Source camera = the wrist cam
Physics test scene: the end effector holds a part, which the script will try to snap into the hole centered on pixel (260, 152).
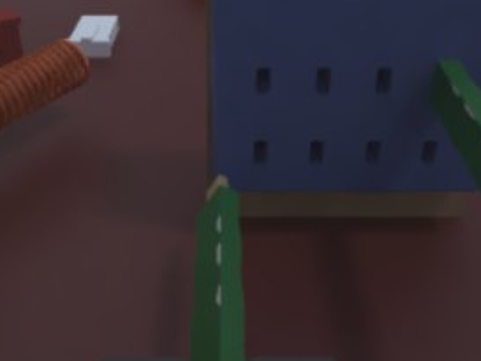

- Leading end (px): (217, 185)
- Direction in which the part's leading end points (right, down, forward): [0.00, -0.50, 0.87]
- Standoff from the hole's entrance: 5.0 mm
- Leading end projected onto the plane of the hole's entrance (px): (217, 167)
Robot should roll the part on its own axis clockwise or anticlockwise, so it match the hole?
anticlockwise
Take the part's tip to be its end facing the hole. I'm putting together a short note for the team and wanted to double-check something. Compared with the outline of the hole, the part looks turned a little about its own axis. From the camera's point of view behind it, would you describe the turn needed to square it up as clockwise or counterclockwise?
Counterclockwise
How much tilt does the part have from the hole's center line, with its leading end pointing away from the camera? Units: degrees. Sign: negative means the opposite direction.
0.0
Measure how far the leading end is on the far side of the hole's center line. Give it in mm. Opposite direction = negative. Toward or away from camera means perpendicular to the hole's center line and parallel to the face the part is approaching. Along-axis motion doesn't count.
2.6
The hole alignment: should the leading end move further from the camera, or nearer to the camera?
Nearer
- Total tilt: 0.0°
